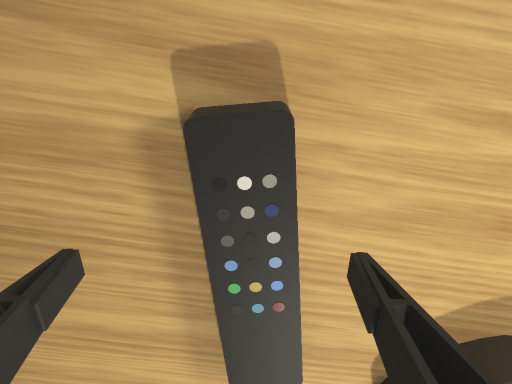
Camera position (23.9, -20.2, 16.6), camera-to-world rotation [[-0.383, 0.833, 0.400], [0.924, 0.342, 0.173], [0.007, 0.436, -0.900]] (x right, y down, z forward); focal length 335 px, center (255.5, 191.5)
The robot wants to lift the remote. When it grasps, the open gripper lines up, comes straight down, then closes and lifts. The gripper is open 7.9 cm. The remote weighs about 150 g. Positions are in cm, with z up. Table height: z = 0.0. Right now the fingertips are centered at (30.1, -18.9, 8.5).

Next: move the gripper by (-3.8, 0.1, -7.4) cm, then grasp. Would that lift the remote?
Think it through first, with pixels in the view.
Open fingertips: (175, 97) and (349, 100)
Their height above the table: 1.0 cm
Way in: clear.
The fingers overlap it by 0.9 cm from their tips.
They only catch its edge, so the first finger pushes it aside.
Answer: No.
